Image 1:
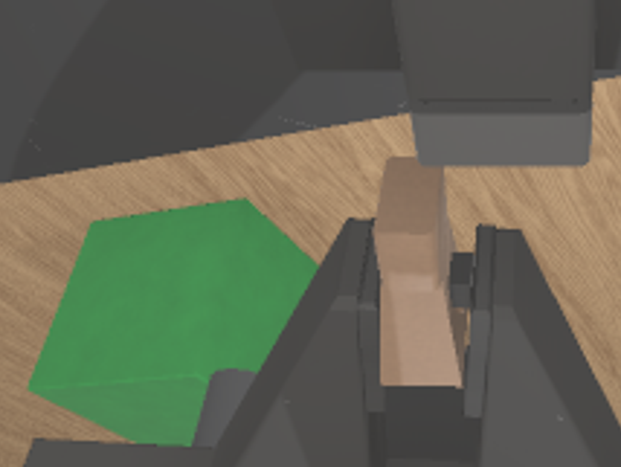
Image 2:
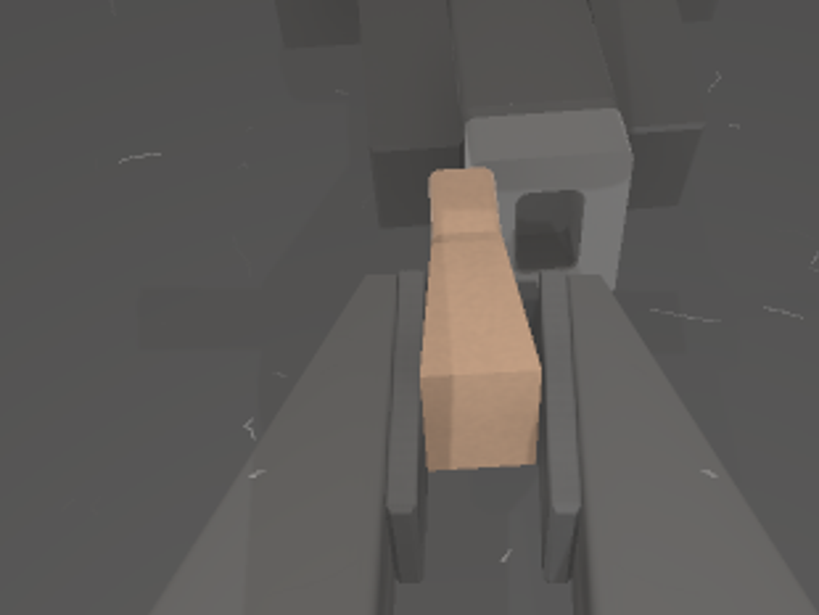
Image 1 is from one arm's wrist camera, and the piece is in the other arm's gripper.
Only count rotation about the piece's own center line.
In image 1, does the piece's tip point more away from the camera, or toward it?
toward
